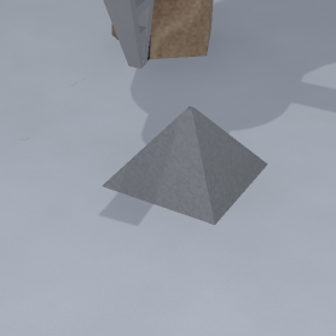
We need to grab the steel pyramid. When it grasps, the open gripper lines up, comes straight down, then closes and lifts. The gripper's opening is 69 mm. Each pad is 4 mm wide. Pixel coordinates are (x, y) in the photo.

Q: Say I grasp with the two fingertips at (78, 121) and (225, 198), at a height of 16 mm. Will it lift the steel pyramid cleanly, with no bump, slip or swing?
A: No
